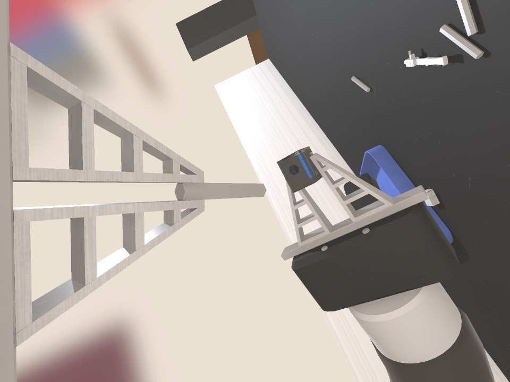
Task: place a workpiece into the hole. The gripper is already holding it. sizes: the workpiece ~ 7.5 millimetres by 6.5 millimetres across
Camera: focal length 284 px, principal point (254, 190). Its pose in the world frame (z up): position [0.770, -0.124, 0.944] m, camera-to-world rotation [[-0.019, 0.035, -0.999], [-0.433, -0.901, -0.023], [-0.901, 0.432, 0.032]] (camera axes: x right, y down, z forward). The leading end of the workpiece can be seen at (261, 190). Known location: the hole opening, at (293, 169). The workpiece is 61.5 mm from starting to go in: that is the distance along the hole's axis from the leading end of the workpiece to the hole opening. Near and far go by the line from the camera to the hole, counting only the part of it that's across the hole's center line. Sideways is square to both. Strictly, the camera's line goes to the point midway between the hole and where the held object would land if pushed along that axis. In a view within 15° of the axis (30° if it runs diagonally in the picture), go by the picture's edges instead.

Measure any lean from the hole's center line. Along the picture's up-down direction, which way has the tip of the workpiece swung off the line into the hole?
Downward
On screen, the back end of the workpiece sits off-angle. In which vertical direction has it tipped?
Up
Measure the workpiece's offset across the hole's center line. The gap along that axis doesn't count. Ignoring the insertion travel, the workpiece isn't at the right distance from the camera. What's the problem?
It's too close to the camera.
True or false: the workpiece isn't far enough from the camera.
True
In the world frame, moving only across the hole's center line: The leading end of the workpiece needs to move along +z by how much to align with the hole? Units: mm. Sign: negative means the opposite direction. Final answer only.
4
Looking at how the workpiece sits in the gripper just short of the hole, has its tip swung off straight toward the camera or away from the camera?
Its tip has swung 5° toward the camera.
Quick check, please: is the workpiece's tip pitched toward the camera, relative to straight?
Yes
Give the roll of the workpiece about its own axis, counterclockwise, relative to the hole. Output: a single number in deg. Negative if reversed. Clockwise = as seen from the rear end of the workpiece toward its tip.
-22
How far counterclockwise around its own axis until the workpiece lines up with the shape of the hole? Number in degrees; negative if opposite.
22
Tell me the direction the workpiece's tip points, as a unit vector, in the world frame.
[-0.79, -0.28, -0.55]
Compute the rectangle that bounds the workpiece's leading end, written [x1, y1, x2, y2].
[256, 184, 266, 195]
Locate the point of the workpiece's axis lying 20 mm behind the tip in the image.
(233, 190)
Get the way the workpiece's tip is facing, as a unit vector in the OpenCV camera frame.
[0.63, -0.01, 0.77]
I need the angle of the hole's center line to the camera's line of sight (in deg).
22
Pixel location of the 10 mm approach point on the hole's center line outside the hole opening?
(288, 172)
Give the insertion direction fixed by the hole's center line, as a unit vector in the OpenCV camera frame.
[0.45, -0.24, 0.86]
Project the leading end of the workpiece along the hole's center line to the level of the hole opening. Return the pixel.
(300, 168)
